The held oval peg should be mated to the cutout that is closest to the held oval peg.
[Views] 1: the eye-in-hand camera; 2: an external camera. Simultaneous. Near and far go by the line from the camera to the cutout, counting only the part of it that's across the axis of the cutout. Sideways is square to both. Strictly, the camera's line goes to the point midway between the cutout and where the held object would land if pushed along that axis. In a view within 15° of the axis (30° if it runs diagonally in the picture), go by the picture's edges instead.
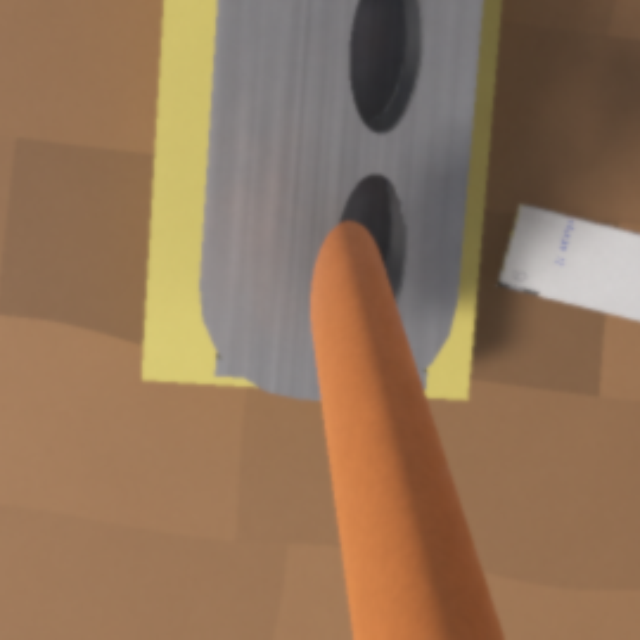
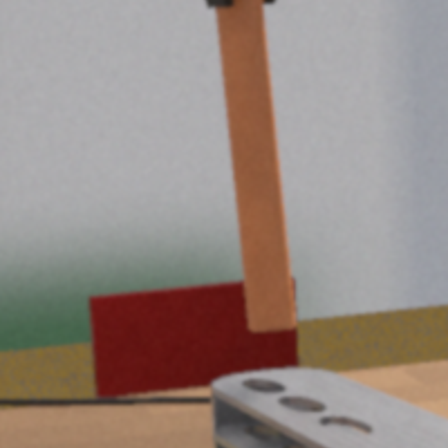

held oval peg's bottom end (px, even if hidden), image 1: [348, 306]
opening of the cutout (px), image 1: [370, 257]
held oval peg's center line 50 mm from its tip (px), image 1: [396, 523]
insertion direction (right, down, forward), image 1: [-0.01, -0.08, 1.00]
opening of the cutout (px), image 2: [263, 385]
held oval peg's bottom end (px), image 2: [272, 329]
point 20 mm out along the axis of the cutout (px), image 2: [260, 326]
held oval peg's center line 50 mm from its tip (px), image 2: [256, 179]
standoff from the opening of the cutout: 18.0 mm
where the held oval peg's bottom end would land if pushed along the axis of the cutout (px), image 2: [275, 382]
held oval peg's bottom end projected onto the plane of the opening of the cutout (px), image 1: [337, 272]
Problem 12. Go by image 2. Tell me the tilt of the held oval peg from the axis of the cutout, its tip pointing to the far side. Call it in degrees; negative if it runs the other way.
-7.5
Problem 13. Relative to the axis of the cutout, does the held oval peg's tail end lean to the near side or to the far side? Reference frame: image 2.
far side
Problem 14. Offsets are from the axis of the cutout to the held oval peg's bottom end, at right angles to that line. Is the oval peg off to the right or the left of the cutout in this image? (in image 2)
The right
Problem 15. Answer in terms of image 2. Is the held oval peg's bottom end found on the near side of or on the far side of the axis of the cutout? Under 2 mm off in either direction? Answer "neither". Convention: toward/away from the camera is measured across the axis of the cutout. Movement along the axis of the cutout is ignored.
far side
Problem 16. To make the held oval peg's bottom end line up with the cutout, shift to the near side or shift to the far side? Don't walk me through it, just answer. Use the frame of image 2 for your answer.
near side
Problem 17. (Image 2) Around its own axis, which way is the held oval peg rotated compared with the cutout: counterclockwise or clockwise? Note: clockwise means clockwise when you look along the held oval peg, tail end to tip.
counterclockwise
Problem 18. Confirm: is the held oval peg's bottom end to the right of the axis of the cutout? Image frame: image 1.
no
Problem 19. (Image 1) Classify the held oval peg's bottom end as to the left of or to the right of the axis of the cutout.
left
